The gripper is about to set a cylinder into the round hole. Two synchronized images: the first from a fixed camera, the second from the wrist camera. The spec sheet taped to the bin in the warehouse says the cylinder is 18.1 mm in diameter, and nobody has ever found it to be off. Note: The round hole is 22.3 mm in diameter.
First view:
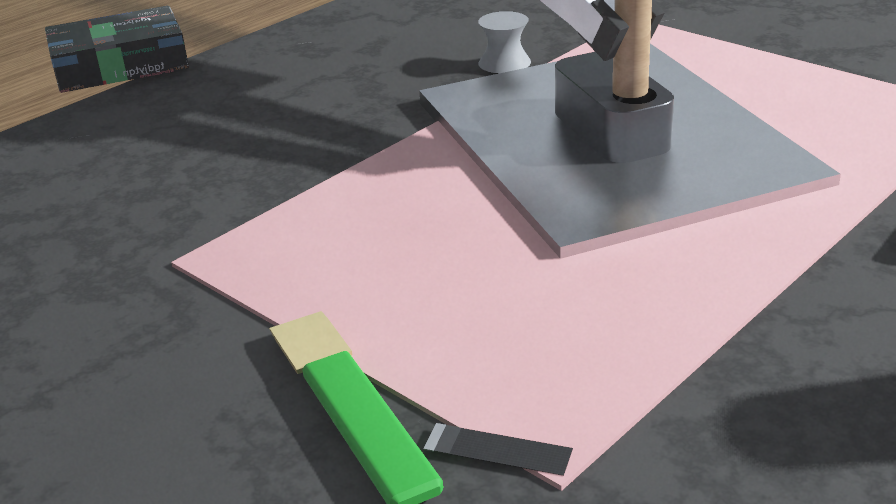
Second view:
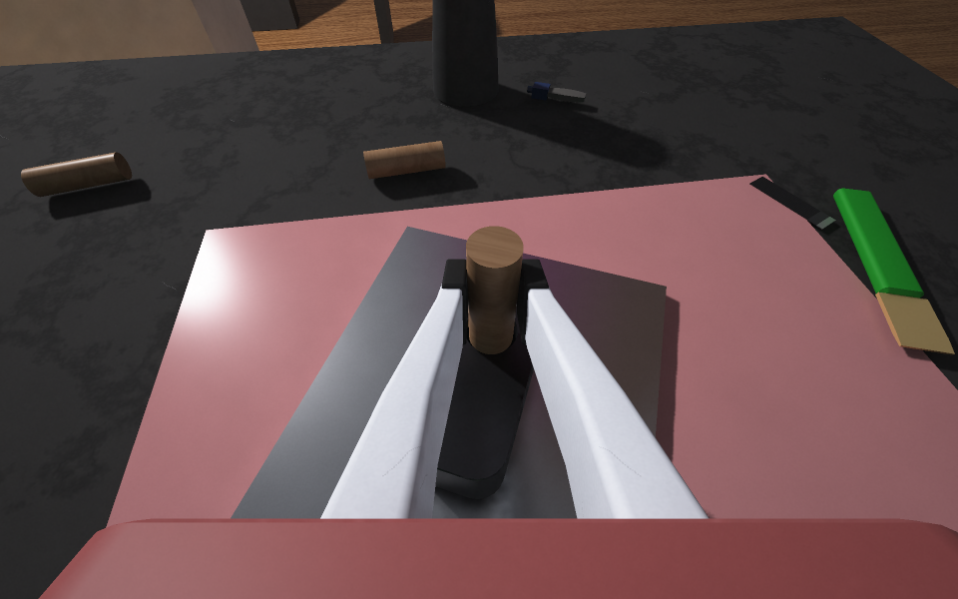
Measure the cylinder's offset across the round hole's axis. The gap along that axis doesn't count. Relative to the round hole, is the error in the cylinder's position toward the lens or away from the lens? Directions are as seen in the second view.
Toward the lens

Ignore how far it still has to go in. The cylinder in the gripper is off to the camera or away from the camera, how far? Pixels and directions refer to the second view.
To the camera, 3.4 mm.

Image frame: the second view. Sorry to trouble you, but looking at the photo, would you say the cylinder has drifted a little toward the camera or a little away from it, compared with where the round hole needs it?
toward
